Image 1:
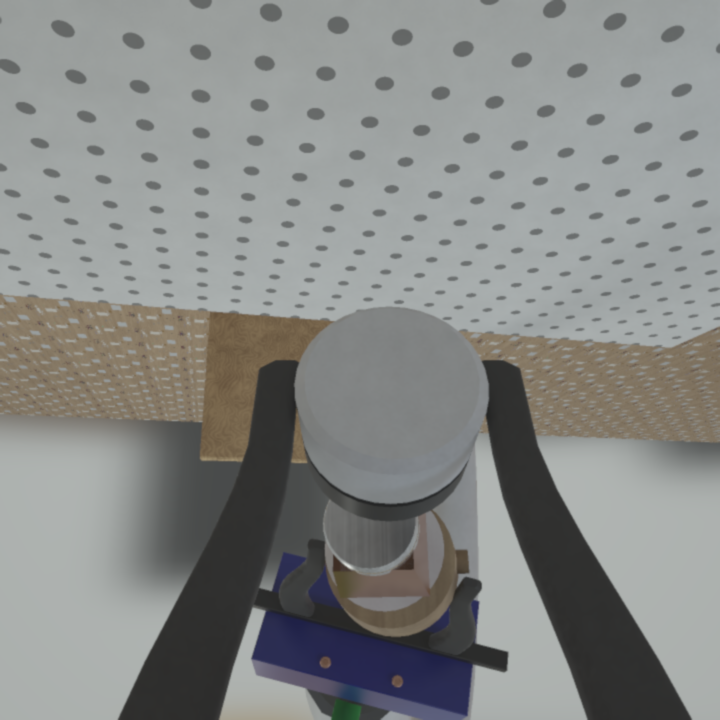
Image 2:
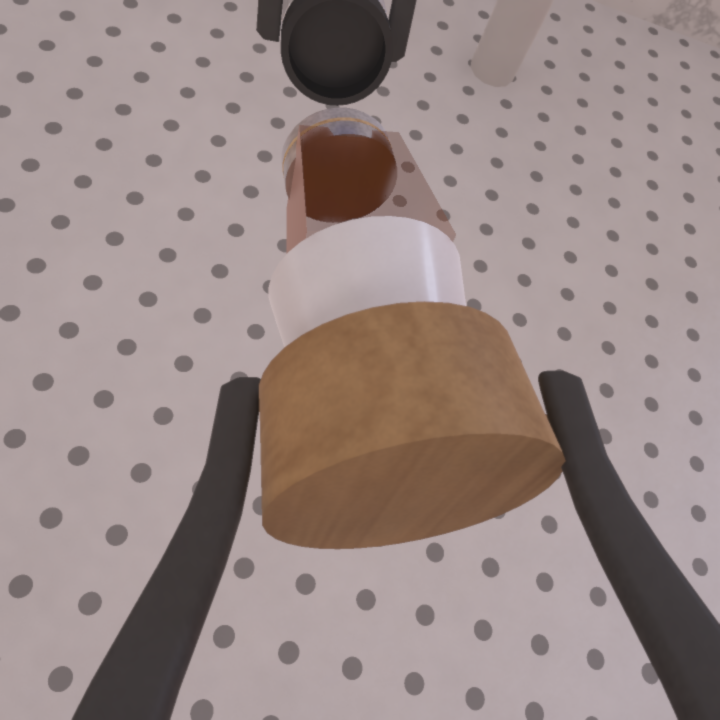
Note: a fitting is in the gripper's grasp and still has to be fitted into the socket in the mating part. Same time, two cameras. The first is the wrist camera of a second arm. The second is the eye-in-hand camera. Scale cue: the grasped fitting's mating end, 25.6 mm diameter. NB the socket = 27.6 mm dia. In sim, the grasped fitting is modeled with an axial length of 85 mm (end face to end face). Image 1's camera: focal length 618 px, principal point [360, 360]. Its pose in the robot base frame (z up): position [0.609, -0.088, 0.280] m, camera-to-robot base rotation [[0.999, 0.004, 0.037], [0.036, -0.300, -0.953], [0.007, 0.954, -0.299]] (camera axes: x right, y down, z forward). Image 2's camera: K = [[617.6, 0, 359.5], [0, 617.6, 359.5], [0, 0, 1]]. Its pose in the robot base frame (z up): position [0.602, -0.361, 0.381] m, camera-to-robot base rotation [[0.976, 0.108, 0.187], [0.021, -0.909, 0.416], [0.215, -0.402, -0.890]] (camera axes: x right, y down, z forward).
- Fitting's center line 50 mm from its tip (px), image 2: [374, 327]
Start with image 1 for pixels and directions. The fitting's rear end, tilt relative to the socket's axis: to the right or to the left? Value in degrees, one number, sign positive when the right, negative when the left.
7
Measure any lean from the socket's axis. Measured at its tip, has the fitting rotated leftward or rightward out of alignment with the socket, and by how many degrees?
Leftward, 7°
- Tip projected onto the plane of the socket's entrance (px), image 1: [373, 438]
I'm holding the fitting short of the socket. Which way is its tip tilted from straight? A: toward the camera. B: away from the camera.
A
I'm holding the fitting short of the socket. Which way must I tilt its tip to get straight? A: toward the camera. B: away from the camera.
B
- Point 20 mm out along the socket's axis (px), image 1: [383, 479]
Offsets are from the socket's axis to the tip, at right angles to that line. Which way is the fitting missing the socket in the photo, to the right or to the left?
It's missing it to the left.
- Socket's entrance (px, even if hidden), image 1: [386, 441]
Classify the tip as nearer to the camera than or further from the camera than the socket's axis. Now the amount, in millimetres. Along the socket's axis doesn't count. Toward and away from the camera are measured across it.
Further, 0.4 mm
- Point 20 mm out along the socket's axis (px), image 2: [340, 87]
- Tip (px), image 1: [369, 520]
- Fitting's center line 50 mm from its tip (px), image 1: [386, 552]
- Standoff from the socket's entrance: 50.6 mm
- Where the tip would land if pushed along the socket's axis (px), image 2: [327, 52]
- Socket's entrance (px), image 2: [337, 52]
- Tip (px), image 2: [335, 153]
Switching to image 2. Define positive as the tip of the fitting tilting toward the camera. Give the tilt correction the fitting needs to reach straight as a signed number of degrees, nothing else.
-8
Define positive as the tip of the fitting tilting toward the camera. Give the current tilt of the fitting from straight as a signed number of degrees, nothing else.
8
